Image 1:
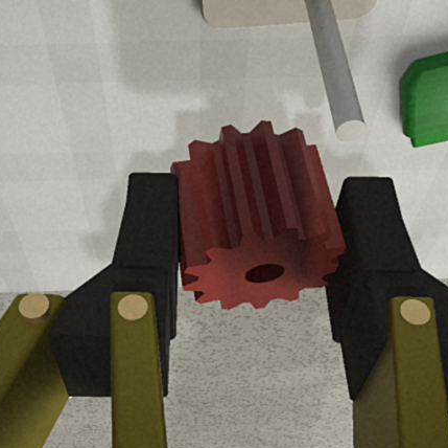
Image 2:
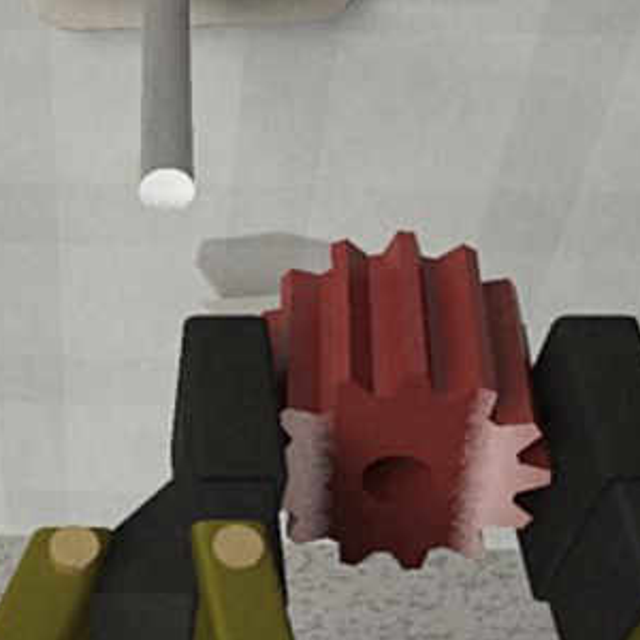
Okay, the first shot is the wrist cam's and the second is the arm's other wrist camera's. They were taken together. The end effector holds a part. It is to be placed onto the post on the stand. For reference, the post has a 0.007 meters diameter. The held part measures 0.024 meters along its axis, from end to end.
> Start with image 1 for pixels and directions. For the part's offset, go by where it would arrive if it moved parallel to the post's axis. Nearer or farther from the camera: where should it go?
farther
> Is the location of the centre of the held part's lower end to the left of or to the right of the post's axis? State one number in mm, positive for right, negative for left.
-25
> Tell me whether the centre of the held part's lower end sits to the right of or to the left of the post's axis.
Left
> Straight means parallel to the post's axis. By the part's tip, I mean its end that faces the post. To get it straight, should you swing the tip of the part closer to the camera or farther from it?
farther
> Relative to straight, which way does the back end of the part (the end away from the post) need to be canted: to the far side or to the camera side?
Camera side
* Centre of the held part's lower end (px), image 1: (243, 172)
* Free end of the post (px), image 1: (351, 131)
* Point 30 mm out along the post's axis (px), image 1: (377, 234)
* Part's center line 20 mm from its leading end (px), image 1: (260, 256)
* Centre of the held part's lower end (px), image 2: (388, 335)
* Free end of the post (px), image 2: (166, 190)
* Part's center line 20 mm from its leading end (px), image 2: (395, 453)
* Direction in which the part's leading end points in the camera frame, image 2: [0.14, -0.70, 0.70]
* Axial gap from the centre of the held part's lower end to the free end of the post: 18 mm
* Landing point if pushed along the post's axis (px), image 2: (372, 235)
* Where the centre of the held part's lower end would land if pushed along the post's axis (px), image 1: (236, 111)
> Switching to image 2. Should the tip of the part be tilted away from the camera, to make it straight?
No
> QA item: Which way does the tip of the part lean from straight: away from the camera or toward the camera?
The tip leans 5.6° away from the camera.
